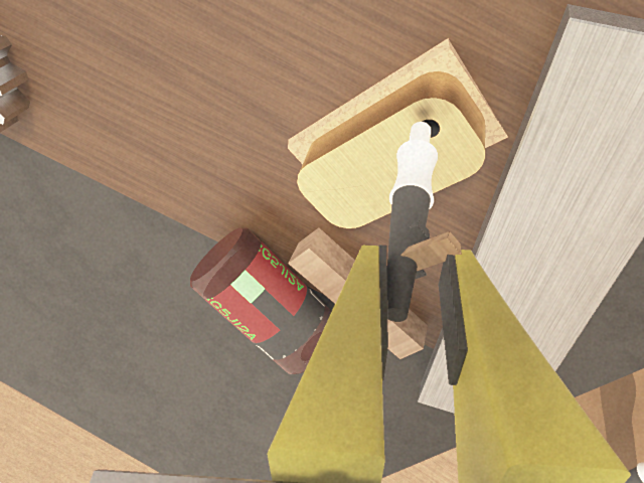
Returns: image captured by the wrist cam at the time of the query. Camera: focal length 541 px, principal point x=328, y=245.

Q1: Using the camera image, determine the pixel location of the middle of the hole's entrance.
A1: x=429, y=128
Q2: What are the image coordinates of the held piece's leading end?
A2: x=420, y=129
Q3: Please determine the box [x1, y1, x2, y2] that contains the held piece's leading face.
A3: [410, 121, 430, 137]
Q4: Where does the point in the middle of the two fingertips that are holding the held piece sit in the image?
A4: x=413, y=264
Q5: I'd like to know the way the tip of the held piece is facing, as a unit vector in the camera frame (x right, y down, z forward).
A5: [0.19, -0.74, 0.65]
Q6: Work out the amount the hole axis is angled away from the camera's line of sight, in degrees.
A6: 32°
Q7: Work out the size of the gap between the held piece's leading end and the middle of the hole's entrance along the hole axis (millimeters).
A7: 5 mm
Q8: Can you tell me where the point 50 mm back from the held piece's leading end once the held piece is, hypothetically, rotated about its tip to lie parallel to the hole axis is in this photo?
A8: x=402, y=240
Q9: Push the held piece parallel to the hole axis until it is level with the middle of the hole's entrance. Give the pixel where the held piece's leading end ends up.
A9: x=422, y=121
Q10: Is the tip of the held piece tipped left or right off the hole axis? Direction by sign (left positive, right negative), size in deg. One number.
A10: 1
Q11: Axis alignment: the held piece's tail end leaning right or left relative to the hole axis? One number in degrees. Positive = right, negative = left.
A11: 1
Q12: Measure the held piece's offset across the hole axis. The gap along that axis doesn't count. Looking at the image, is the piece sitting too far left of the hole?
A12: Yes
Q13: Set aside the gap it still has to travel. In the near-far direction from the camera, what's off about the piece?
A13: It's too near the camera.
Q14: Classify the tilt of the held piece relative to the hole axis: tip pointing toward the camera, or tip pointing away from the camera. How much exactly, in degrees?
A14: toward, 4°
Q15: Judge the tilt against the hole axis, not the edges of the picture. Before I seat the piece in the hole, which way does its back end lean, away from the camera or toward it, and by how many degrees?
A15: Away from the camera, by 4 degrees.
